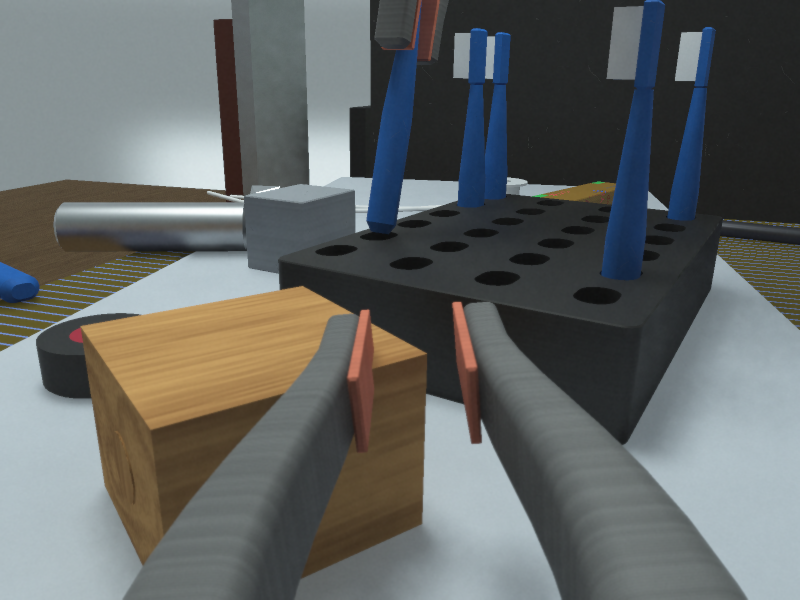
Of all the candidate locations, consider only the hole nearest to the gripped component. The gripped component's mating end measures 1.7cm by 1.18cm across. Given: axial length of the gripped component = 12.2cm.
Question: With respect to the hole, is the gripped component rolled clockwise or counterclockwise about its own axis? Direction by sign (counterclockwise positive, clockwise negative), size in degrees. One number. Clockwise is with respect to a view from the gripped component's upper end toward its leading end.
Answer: 22

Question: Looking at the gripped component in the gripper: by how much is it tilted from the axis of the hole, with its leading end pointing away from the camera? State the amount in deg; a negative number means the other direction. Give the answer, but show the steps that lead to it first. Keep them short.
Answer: If it were straight, the gripped component would be seen about 77° from end-on
It's seen about 90° from end-on
Its upper end leans 90 - 77 = 13° away from the camera, so its leading end points toward the camera
Answer: -13

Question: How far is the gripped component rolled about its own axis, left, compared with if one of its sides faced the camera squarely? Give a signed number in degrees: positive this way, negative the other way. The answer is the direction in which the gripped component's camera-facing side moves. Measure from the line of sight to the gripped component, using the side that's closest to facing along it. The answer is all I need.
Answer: 10

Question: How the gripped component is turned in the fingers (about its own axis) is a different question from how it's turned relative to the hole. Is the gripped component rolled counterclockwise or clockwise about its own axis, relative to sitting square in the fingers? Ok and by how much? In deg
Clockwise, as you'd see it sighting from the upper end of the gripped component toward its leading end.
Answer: Counterclockwise, 22 degrees

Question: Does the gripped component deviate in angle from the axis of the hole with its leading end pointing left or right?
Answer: Left

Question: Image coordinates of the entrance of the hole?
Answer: (378, 235)

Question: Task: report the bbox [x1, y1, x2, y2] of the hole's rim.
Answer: [360, 231, 397, 240]

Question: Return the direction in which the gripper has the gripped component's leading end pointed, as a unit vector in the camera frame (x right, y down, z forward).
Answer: [-0.15, 0.98, 0.09]

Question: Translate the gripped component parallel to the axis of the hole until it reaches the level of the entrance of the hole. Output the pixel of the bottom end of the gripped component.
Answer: (379, 236)

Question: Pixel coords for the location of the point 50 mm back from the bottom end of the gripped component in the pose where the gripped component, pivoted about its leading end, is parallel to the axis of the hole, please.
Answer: (380, 108)
